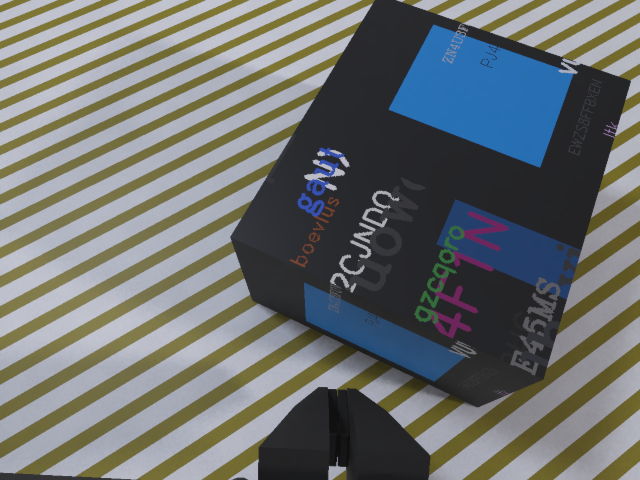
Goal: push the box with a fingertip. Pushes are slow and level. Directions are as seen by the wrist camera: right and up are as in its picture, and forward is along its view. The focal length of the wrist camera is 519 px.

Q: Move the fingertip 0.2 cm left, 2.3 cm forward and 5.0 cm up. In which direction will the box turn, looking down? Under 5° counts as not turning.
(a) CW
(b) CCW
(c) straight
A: a
